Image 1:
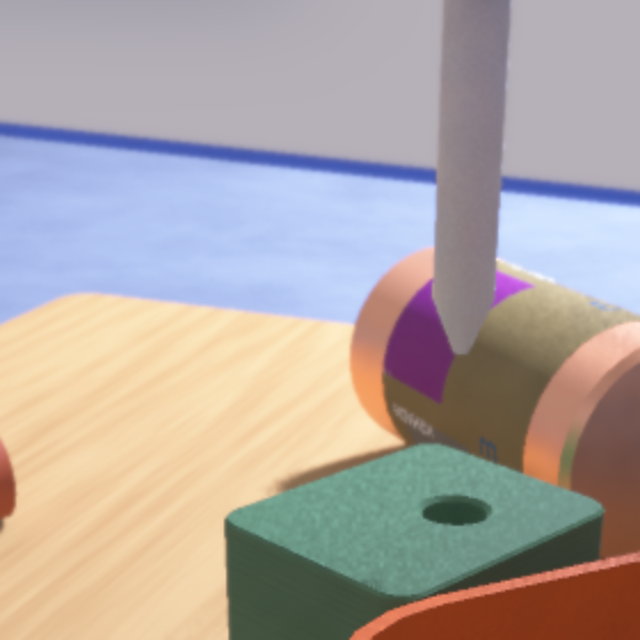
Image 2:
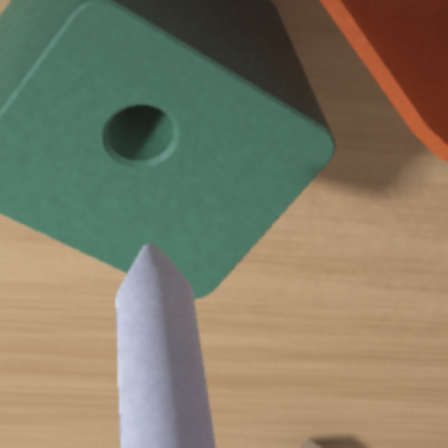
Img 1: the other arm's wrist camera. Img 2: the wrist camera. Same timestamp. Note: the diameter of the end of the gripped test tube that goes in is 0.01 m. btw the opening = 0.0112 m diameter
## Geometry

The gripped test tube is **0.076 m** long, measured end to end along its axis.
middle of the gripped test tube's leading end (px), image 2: [150, 250]
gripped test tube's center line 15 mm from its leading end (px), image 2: [158, 334]
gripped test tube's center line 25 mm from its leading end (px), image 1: [468, 194]
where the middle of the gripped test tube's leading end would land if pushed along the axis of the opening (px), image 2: [140, 136]
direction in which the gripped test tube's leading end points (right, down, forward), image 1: [-0.04, 0.90, 0.44]
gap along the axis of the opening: 28 mm
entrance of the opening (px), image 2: [140, 136]
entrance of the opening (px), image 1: [454, 509]
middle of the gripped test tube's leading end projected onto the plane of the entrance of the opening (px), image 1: [454, 509]
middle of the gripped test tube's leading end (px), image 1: [460, 351]
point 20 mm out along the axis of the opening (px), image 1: [459, 397]

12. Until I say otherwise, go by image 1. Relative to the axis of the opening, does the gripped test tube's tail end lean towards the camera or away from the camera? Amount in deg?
0°
